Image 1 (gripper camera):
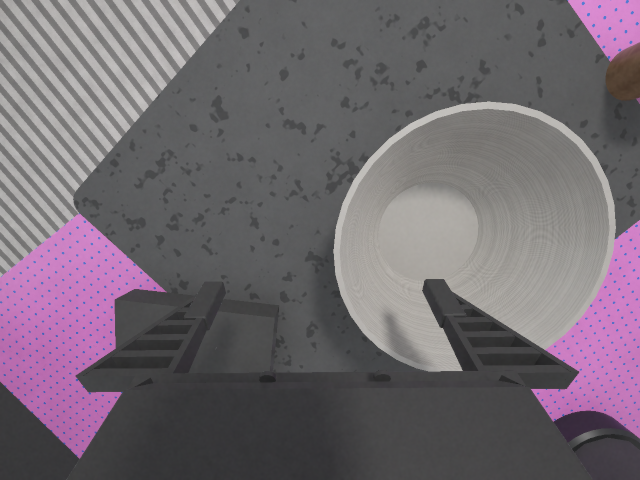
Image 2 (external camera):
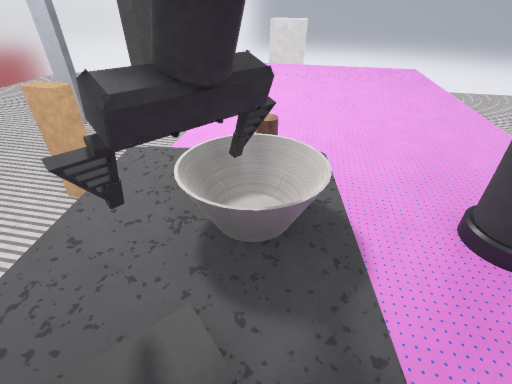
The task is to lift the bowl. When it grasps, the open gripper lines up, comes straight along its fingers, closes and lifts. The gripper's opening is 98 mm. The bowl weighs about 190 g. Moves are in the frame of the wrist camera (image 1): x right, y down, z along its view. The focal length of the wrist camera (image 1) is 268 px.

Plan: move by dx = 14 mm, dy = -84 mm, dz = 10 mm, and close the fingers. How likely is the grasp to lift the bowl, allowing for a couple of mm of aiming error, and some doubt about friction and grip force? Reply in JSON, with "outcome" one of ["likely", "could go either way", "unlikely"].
{"outcome": "unlikely"}
